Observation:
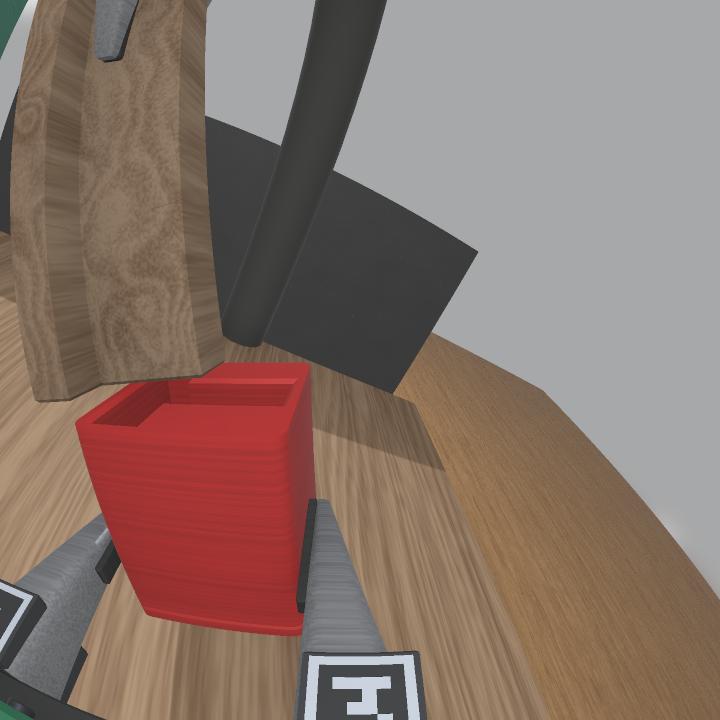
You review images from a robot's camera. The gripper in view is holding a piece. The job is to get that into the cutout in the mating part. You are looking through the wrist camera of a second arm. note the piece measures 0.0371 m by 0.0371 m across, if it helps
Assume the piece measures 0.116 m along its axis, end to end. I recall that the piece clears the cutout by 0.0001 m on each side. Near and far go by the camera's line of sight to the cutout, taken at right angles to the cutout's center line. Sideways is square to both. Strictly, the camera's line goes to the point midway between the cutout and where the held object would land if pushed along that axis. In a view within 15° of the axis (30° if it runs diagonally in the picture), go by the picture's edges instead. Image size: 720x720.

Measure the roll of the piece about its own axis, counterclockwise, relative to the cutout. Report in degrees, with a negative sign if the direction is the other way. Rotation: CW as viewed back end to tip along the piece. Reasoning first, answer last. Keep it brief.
Across its tip, its midline runs from (87, 381) to (212, 370)
Matched to the cutout, that would run from (86, 381) to (213, 369)
So it's rolled about 2° clockwise
Answer: -2
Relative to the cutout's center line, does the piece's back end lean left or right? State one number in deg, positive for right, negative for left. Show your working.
Tip at (143, 376)
50 mm back along its center line: (121, 160)
If it were straight, that would be at (131, 153)
The difference has a component of 11.2 px left
At about 4.31 px/mm, that's 11.2 / 4.31 = 2.6 mm
Its back end leans asin(2.6 / 50) = 3° that way, so its tip points right
Answer: -3
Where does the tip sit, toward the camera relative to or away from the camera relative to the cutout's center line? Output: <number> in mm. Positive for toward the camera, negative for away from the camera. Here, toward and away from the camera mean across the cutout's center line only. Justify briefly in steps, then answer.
Tip at (143, 376), cutout at (204, 390)
Gap along the axis ≈ 2.8 mm
Pushed straight in, it lands at (145, 387)
Its miss has a component of 10.8 px away from the camera
Scale that way ≈ 1.39 px/mm
Offset = 10.8 / 1.39 = 7.8 mm
Answer: -7.8
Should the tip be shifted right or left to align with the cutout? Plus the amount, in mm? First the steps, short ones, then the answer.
Tip at (143, 376), cutout at (204, 390)
Gap along the axis ≈ 2.8 mm
Pushed straight in, it lands at (145, 387)
Its miss has a component of 57.8 px left
Scale that way ≈ 4.35 px/mm
Offset = 57.8 / 4.35 = 13.3 mm
Answer: right, 13.3 mm
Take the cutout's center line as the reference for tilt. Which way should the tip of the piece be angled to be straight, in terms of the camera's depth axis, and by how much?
Away from the camera, 5°
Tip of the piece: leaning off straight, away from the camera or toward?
Toward
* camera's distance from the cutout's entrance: 8.7 cm
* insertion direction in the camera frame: [0.00, 0.96, 0.28]
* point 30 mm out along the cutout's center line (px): (193, 248)
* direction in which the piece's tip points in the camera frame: [0.09, 0.97, 0.22]
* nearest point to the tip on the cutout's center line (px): (202, 377)
